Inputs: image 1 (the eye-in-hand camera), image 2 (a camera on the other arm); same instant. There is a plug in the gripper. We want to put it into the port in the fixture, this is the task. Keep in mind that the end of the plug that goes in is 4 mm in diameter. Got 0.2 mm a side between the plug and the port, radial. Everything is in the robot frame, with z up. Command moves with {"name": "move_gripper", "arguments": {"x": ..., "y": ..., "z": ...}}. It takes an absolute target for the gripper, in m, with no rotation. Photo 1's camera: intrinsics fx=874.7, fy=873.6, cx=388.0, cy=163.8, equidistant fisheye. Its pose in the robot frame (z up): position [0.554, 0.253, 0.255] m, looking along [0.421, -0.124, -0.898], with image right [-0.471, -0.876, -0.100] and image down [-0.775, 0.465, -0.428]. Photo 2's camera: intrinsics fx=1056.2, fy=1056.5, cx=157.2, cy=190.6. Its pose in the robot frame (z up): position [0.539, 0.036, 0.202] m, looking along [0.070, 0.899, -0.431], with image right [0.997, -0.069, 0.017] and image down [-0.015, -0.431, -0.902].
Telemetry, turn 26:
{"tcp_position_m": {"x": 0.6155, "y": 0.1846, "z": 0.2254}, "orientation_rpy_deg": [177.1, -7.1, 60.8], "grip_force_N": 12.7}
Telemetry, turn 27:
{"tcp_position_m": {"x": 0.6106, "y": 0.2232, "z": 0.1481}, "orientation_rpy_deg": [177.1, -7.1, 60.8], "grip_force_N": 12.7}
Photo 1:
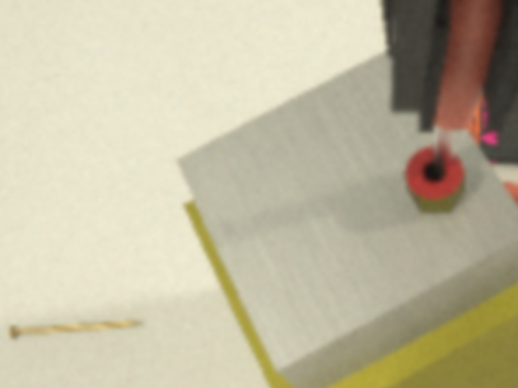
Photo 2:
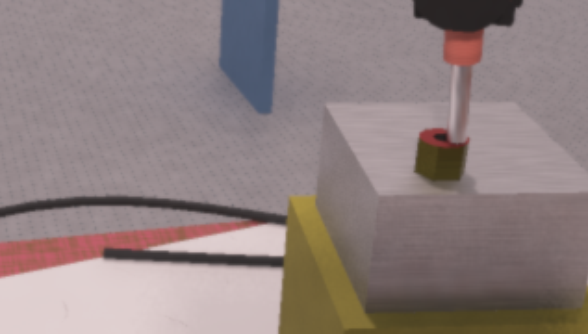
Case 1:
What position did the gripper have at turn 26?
{"x": 0.6155, "y": 0.1846, "z": 0.2254}

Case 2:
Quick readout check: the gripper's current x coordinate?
0.6106 m

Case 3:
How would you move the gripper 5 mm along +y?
{"name": "move_gripper", "arguments": {"x": 0.6106, "y": 0.2282, "z": 0.1481}}

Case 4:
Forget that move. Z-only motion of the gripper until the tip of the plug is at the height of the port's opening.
{"name": "move_gripper", "arguments": {"x": 0.6106, "y": 0.2232, "z": 0.1478}}
